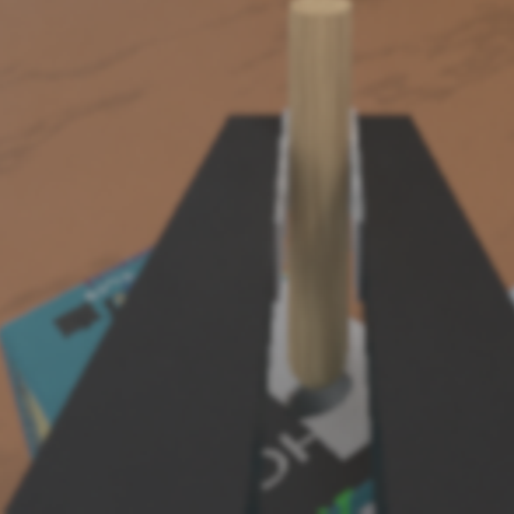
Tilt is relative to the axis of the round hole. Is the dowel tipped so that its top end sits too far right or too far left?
right

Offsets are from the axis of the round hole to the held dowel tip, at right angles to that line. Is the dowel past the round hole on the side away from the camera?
Yes

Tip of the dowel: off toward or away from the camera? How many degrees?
Away, 7.2°

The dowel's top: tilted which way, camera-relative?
Toward the camera.
